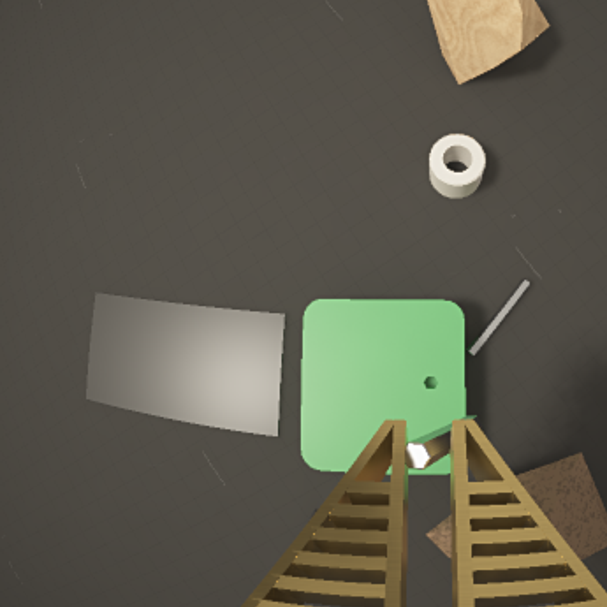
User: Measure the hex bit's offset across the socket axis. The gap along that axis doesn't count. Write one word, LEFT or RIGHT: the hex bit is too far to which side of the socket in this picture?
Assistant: RIGHT
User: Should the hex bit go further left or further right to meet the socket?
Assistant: left
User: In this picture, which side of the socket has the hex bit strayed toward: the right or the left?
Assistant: It has strayed toward the right.
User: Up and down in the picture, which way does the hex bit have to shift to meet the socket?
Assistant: Up
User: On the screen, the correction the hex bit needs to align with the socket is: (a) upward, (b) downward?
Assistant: (a) upward
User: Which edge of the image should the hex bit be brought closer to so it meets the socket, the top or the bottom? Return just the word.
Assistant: top
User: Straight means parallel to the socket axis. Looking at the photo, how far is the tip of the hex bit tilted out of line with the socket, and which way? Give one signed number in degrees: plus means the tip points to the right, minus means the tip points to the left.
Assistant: 17.9°
